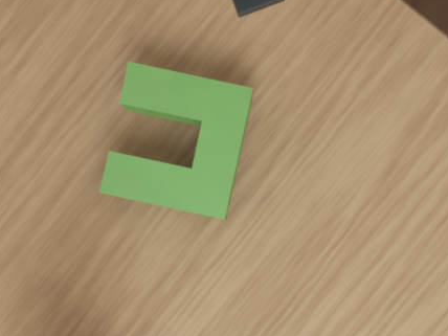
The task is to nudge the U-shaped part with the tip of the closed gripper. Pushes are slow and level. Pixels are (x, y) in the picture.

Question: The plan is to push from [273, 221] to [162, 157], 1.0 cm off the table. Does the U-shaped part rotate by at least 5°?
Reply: Yes.
